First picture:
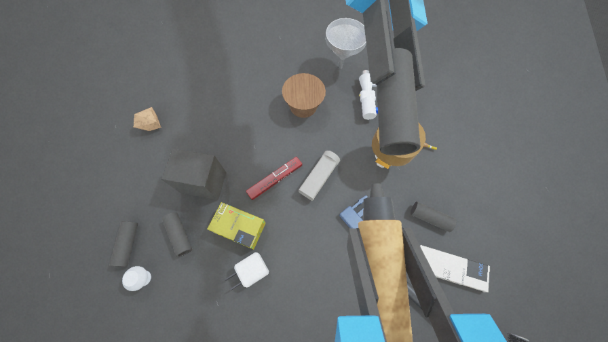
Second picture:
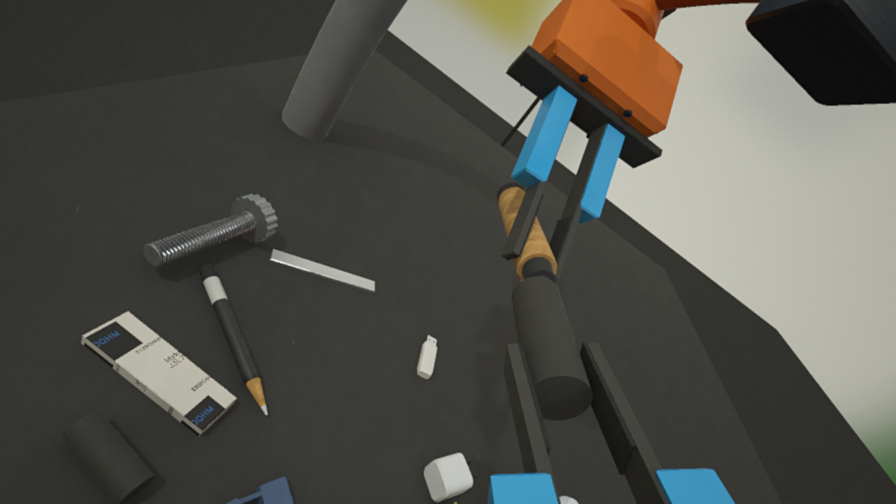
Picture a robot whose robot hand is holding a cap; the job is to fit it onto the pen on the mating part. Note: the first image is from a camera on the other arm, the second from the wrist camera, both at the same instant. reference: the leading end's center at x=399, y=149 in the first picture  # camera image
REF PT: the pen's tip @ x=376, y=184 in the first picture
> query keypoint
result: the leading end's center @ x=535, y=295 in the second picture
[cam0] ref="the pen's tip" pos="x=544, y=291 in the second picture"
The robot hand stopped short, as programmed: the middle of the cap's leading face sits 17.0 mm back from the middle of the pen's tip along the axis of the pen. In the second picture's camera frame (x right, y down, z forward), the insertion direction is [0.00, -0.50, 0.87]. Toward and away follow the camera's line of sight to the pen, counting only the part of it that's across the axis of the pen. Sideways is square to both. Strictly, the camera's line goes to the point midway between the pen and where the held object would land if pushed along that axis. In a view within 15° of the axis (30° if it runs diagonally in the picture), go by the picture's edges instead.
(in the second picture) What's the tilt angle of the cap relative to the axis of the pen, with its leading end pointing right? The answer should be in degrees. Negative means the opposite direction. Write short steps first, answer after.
Leading end at x=535, y=295
50 mm back along its center line: x=558, y=394
If it were straight, that would be at x=565, y=394
The difference has a component of 7.2 px left
At about 3.38 px/mm, that's 7.2 / 3.38 = 2.1 mm
Its back end leans asin(2.1 / 50) = 2° that way, so its leading end points right
Final answer: 2
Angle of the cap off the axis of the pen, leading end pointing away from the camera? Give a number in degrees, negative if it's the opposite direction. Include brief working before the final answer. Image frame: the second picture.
Leading end at x=535, y=295
50 mm back along its center line: x=558, y=394
If it were straight, that would be at x=565, y=394
The difference has a component of 2.2 px towards the camera
At about 2.29 px/mm, that's 2.2 / 2.29 = 1.0 mm
Its back end leans asin(1.0 / 50) = 1° that way, so its leading end points away from the camera
Final answer: 1
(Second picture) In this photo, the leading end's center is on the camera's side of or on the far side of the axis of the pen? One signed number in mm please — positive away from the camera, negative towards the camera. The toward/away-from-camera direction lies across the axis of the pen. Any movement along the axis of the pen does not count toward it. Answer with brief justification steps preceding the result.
The second picture: leading end at x=535, y=295, pen at x=544, y=291
The first picture: leading end at x=399, y=149, pen at x=376, y=184
Let g be the gap along the axis, d the offset away from the second picture's camera, and s the offset to the right in the second picture
s ≈ -4.2 mm
In the second picture it looks 0.8 mm out along the axis: 0.61 g + 0.79 d + 0.01 s = 0.8
In the first picture it looks 16.6 mm out along the axis: 0.98 g - 0.07 d + 0.19 s = 16.6
Solving: g = 16.9 mm, d = -12.0 mm
Final answer: -12.0
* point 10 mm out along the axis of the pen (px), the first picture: x=374, y=164
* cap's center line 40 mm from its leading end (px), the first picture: x=394, y=79
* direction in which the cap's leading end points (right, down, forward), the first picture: [-0.03, 0.96, -0.28]
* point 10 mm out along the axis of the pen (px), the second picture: x=549, y=304
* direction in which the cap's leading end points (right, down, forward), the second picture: [0.05, -0.50, 0.87]
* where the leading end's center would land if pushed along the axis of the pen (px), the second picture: x=528, y=273
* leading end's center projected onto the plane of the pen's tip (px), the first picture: x=403, y=182
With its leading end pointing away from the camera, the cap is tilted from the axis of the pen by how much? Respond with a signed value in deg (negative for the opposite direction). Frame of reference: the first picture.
-2
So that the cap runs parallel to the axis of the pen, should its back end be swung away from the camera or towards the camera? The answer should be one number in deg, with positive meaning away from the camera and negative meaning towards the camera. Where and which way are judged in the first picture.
-2
